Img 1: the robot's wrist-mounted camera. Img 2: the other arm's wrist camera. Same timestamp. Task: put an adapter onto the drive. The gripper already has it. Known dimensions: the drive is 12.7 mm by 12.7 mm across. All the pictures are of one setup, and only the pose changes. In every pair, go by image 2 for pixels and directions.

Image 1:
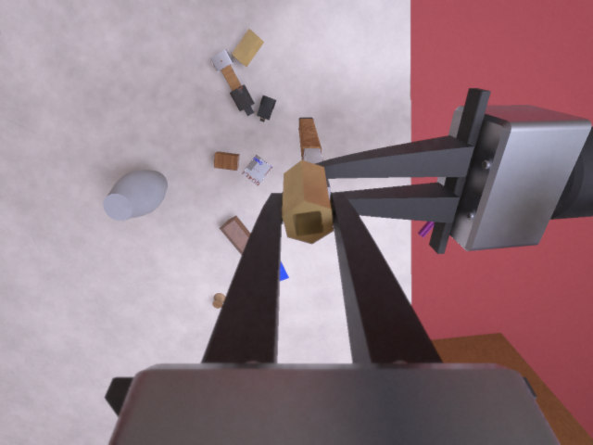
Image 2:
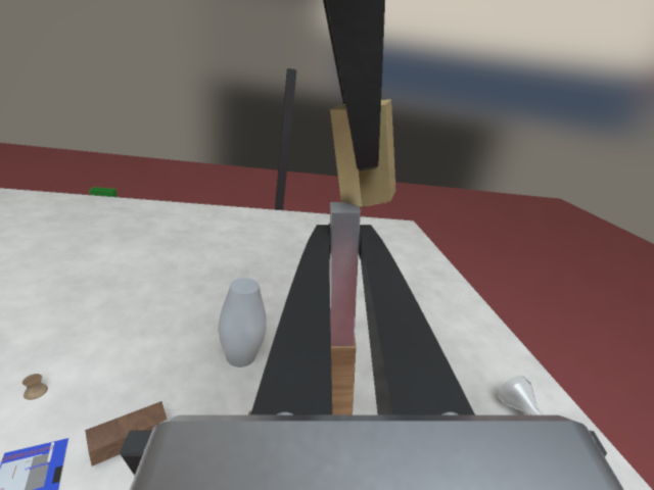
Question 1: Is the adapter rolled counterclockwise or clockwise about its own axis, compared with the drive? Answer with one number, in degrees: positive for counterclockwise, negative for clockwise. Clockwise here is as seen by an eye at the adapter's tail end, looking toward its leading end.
10

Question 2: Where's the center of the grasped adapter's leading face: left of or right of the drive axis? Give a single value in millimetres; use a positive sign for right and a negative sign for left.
10.4

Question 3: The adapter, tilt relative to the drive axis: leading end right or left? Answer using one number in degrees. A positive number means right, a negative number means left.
8
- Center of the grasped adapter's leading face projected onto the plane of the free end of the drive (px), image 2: (368, 200)
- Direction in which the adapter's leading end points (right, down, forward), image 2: [0.13, 0.89, 0.44]

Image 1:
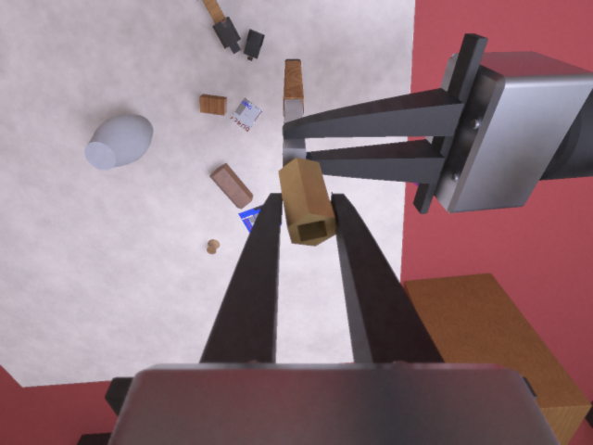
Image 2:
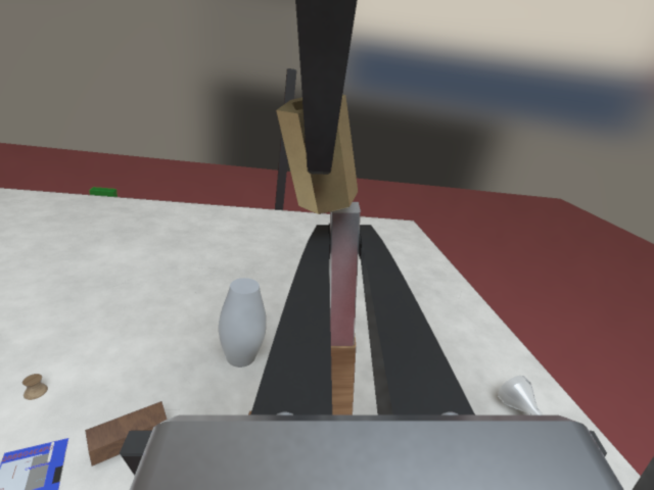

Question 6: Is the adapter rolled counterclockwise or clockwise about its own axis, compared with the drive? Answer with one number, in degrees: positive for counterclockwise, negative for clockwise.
10

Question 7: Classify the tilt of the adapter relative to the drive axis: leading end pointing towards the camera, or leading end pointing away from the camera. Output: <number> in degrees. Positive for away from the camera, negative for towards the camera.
8

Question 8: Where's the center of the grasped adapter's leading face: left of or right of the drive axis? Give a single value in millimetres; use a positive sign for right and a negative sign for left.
-7.0

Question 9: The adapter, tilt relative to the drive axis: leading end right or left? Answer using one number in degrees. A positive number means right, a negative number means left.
9
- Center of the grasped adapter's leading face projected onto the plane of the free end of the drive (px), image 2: (328, 209)
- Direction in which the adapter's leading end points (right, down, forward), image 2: [0.16, 0.81, 0.56]

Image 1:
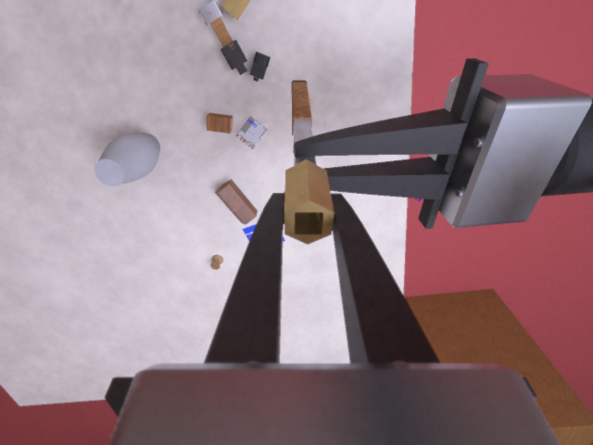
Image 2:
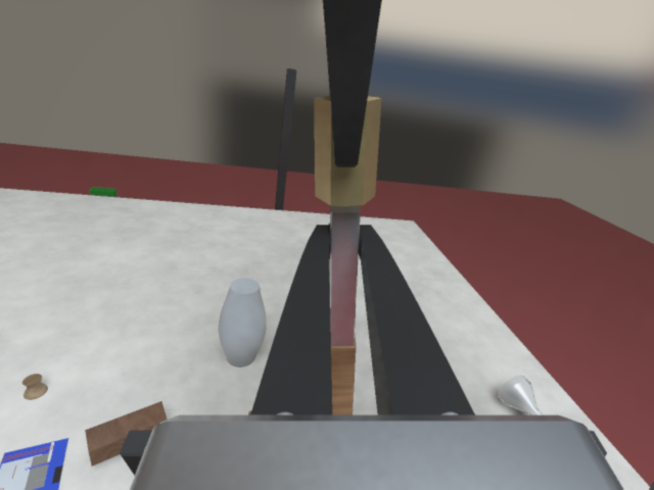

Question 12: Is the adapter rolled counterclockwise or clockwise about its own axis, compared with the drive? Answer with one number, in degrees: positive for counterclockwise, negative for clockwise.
0

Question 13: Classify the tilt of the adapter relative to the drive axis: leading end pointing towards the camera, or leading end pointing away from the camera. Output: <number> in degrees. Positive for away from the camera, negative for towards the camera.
0

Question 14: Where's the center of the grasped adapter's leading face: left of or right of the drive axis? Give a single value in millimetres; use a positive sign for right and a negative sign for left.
0.0

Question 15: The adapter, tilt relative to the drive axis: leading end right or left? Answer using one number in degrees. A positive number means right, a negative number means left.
0
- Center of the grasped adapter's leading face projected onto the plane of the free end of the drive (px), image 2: (344, 207)
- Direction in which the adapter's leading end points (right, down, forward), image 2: [0.00, 0.89, 0.45]
